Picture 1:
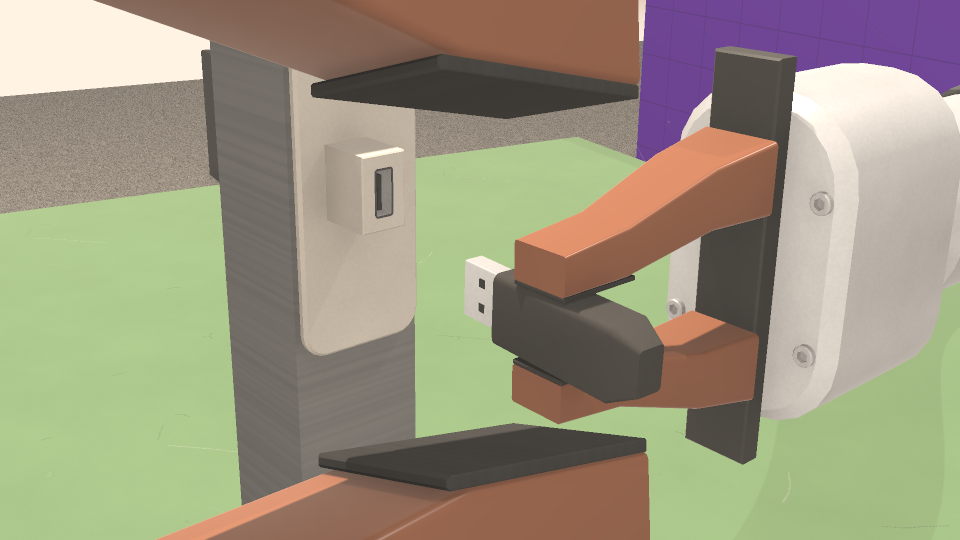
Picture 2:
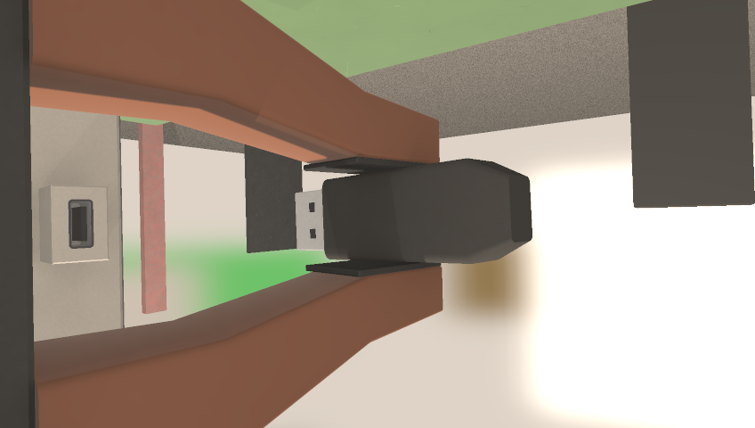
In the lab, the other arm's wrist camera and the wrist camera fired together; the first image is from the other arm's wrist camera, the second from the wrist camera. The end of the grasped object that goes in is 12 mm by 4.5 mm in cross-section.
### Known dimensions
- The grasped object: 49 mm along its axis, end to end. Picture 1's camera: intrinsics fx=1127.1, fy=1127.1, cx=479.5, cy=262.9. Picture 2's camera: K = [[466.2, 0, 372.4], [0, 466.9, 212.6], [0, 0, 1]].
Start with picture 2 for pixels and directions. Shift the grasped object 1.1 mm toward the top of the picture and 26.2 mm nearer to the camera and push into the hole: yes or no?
Yes. It's already straight, so go ahead.
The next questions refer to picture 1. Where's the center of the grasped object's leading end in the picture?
(472, 284)
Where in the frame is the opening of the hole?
(384, 192)
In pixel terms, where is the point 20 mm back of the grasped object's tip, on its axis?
(537, 316)
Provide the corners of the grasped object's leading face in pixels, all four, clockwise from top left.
(464, 259), (481, 254), (480, 309), (463, 314)
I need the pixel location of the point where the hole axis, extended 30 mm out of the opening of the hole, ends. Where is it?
(457, 220)
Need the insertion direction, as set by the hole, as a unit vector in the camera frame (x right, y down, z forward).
[-0.65, -0.27, 0.71]
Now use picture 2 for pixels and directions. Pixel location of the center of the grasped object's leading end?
(304, 221)
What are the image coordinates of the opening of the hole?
(81, 223)
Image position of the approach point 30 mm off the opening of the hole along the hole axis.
(114, 222)
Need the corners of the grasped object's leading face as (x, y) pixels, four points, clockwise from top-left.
(294, 192), (311, 193), (313, 248), (296, 250)
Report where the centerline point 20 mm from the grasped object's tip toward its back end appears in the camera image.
(371, 217)
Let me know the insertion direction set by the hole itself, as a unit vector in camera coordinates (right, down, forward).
[-0.70, 0.03, 0.71]
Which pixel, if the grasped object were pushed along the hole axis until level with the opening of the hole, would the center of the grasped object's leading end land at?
(177, 224)
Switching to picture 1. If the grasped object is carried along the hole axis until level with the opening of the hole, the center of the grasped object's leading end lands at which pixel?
(297, 207)
